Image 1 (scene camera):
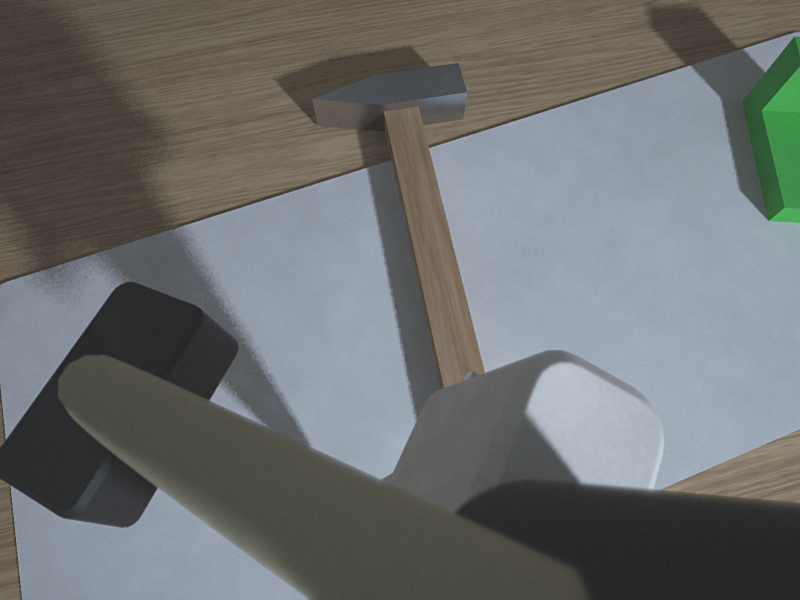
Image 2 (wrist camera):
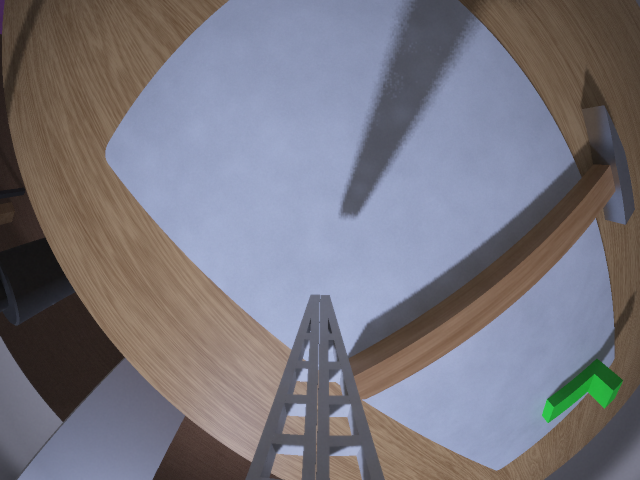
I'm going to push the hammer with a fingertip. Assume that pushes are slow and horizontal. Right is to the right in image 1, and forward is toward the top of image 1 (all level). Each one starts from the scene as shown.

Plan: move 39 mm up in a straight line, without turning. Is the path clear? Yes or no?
Yes

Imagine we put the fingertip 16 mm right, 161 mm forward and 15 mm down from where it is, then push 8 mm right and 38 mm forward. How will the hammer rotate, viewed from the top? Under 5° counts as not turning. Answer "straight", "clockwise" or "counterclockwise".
counterclockwise

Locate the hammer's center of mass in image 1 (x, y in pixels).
(407, 125)

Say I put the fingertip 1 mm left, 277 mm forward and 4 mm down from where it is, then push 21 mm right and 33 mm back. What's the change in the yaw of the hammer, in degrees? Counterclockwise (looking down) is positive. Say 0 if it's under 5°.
0

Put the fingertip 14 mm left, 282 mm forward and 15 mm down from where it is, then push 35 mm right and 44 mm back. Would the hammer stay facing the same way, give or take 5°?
Yes.

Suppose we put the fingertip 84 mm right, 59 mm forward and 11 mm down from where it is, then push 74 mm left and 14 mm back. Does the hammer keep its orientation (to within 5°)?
No

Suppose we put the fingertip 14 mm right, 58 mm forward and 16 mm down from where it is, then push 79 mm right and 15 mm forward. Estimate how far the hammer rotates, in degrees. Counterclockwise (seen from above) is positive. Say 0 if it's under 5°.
18

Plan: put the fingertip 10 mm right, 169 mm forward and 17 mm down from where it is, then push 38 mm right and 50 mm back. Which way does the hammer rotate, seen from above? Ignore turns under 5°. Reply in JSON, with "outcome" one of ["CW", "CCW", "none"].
{"outcome": "CCW"}

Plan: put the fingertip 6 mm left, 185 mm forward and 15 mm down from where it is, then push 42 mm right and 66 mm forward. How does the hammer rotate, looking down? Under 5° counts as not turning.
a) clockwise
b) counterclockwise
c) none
c

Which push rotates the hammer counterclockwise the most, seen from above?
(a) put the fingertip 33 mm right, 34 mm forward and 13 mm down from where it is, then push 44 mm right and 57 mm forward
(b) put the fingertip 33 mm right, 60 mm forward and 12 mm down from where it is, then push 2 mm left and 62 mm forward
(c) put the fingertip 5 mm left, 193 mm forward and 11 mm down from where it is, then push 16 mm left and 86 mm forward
(a)

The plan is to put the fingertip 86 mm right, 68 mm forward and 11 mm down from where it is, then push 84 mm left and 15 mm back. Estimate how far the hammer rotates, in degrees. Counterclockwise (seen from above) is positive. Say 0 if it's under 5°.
-20

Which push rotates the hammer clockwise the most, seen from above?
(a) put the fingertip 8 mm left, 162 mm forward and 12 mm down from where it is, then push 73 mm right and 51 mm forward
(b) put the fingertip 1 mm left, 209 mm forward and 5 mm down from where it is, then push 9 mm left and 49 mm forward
(b)

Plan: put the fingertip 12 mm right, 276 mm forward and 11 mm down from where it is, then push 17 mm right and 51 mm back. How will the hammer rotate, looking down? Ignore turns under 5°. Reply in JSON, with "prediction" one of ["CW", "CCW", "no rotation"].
{"prediction": "no rotation"}
